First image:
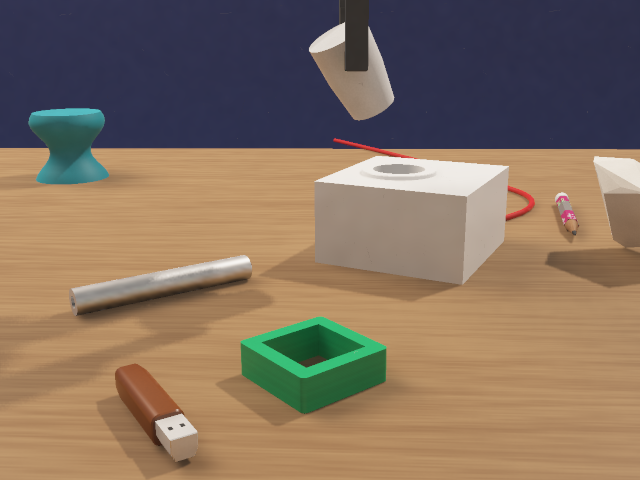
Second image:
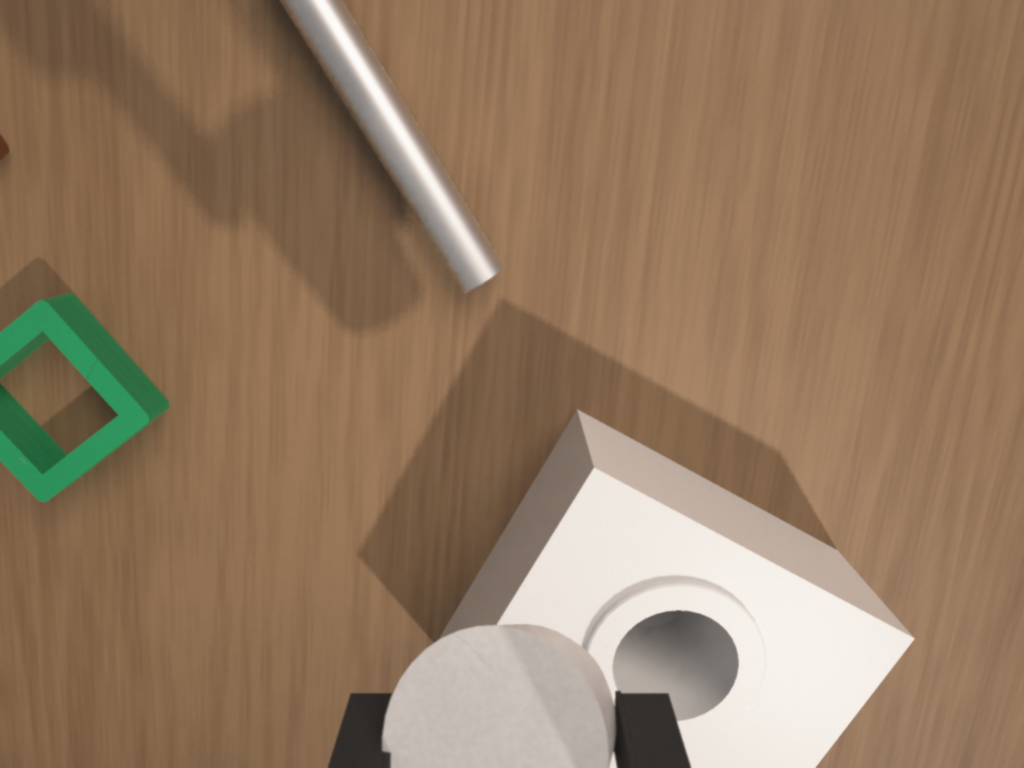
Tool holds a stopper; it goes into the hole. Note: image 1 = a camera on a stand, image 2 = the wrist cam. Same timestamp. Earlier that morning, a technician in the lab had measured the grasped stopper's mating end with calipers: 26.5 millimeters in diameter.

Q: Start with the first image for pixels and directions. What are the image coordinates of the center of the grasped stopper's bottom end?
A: (373, 107)
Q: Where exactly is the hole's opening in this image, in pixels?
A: (399, 168)
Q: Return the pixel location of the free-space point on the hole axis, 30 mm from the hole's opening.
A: (400, 109)
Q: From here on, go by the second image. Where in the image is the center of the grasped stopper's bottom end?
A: (546, 701)
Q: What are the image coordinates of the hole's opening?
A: (675, 666)
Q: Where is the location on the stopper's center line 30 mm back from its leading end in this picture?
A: (505, 734)
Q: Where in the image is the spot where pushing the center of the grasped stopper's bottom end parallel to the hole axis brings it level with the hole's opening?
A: (538, 594)
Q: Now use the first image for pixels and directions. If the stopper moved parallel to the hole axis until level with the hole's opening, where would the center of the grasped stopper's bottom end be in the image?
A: (372, 180)
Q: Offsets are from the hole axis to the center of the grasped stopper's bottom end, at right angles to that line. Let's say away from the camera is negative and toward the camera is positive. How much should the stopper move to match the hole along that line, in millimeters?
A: -31.0 mm
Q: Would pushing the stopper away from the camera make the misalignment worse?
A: No
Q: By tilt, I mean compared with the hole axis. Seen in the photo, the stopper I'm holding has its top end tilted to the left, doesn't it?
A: Yes
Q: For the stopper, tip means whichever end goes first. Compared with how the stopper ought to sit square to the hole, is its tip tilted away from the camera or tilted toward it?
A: Away from the camera
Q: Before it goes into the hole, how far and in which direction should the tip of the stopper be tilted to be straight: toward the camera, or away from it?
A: 18° toward the camera
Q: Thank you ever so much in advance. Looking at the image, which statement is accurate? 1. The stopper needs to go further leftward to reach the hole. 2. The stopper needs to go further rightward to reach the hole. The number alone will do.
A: 2
